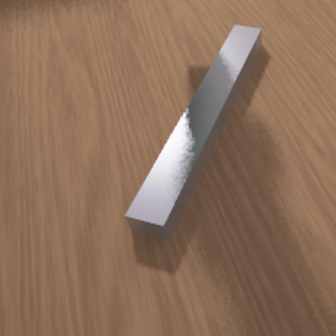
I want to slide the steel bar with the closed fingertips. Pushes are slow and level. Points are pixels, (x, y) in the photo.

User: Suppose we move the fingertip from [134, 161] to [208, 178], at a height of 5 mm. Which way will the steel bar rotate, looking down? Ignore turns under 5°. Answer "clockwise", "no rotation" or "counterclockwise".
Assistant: counterclockwise
